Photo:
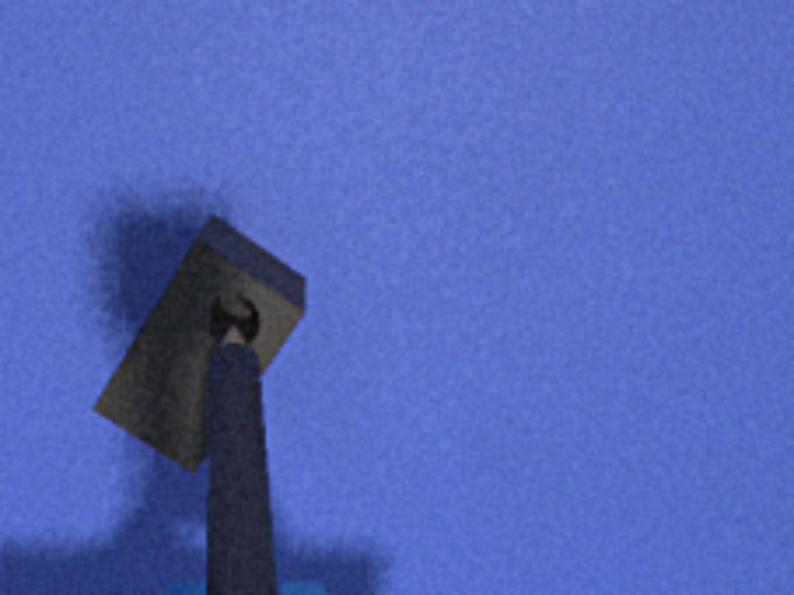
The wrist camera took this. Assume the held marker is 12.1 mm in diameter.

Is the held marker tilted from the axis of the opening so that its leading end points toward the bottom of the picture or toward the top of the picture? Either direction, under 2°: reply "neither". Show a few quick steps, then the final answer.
Leading end at (233, 328)
50 mm back along its center line: (236, 433)
If it were straight, that would be at (217, 384)
The difference has a component of 50.9 px toward the bottom of the picture
At about 4.7 px/mm, that's 50.9 / 4.7 = 10.8 mm
Its back end leans asin(10.8 / 50) = 12° that way, so its leading end points toward the top of the picture
So: Up
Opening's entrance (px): (233, 322)
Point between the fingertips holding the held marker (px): (244, 593)
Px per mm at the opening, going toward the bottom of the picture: 4.0
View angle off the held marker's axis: 25°

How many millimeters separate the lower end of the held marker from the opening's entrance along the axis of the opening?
Hard to tell from nearly end-on: probably 0 to 23 mm. A side view would help.
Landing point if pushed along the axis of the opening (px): (233, 325)
